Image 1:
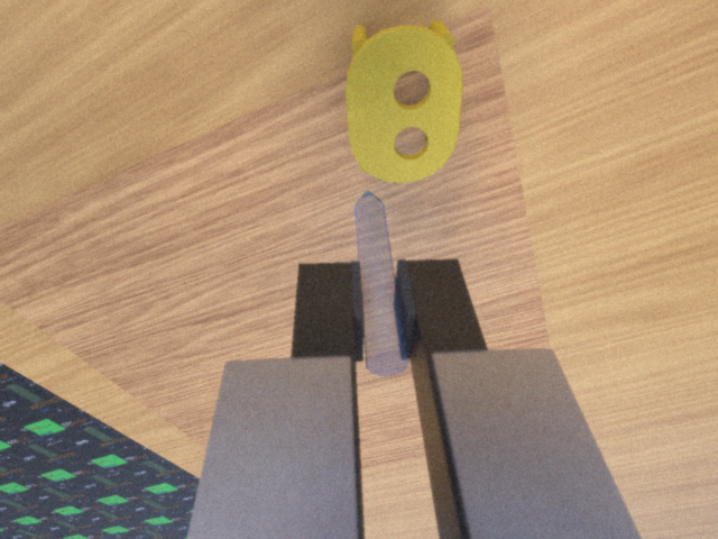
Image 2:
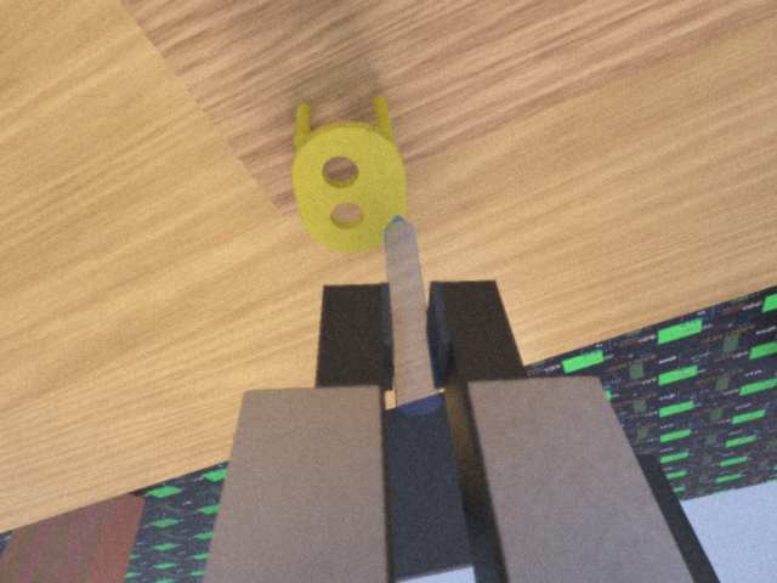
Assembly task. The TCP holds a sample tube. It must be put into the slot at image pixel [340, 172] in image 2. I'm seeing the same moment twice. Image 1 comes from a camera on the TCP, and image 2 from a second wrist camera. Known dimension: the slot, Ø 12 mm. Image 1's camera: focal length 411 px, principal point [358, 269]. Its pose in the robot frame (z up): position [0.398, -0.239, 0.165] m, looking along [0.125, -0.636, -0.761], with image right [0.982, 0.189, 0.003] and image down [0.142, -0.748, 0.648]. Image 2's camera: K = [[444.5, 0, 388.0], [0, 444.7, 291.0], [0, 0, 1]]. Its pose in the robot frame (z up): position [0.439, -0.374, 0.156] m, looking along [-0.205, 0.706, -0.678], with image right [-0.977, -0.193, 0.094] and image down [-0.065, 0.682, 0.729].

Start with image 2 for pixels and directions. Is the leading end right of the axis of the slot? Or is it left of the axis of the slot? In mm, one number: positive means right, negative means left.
+15.9

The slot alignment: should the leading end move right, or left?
left

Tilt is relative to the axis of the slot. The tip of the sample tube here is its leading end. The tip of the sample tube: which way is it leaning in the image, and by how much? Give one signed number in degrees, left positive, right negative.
-2°

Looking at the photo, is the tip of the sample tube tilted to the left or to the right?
To the right.

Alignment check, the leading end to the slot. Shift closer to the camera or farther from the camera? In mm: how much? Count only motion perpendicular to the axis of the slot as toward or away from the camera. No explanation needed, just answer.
farther, 1.9 mm

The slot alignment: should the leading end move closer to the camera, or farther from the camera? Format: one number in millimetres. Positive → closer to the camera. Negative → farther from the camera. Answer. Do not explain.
-1.9

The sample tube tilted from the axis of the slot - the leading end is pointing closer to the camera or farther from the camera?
farther

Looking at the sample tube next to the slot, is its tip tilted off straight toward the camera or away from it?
Its tip is tilted off away from the camera.
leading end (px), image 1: [367, 193]
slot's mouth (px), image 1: [411, 143]
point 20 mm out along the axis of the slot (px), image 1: [417, 170]
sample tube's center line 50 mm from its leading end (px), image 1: [382, 325]
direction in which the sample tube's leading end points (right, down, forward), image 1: [-0.05, -0.69, 0.72]
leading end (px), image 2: [397, 218]
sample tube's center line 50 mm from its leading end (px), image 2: [413, 360]
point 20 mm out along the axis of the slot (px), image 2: [341, 209]
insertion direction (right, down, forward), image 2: [-0.09, -0.73, 0.68]
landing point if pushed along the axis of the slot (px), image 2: [388, 163]
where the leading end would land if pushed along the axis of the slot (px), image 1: [366, 151]

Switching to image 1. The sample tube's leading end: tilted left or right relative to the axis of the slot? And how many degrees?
left, 2°
